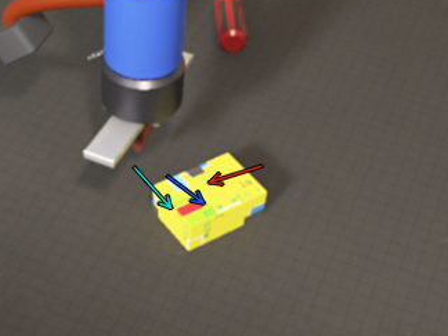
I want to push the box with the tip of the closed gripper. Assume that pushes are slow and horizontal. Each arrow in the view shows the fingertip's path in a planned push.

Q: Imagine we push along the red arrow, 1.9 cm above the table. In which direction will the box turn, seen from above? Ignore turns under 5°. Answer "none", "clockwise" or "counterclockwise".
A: counterclockwise
